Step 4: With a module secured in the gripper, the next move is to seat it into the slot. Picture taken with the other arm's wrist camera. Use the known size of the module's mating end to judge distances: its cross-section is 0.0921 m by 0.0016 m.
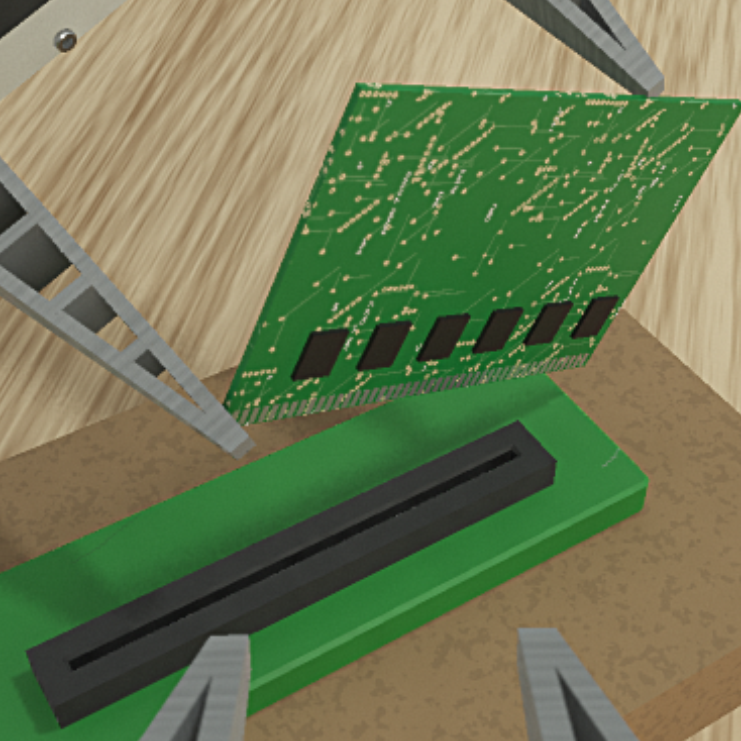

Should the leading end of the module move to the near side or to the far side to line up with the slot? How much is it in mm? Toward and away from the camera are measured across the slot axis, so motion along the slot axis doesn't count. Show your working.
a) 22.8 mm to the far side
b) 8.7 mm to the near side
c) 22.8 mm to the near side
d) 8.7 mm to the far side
Leading end at [422, 391], slot at [309, 549]
Gap along the axis ≈ 17.5 mm
Pushed straight in, it lands at [420, 454]
Its miss has a component of 92.4 px to the far side
Scale that way ≈ 4.06 px/mm
Offset = 92.4 / 4.06 = 22.8 mm
Answer: c

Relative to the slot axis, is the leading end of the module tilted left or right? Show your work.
Leading end at [422, 391]
50 mm back along its center line: [541, 168]
If it were straight, that would be at [429, 169]
The difference has a component of 116.0 px right
At about 6.17 px/mm, that's 116.0 / 6.17 = 18.8 mm
Its back end leans asin(18.8 / 50) = 22° that way, so its leading end points left
Answer: Left

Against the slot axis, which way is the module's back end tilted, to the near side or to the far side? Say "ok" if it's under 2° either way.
Far side

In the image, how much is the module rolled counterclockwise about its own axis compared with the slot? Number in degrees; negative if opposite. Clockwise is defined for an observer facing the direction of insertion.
+3

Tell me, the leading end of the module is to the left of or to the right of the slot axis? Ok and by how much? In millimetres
Right, 21.4 mm

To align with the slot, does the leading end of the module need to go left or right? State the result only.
Left

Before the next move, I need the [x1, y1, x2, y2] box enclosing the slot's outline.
[76, 450, 511, 663]

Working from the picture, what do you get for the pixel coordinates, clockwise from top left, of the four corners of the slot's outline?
[76, 654], [504, 450], [511, 457], [81, 663]

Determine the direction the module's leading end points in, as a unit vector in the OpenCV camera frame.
[-0.39, 0.73, 0.56]

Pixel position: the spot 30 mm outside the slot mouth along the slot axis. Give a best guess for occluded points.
[301, 437]

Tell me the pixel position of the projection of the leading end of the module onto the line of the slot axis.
[304, 487]

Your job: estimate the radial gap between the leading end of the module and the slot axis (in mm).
31.2 mm
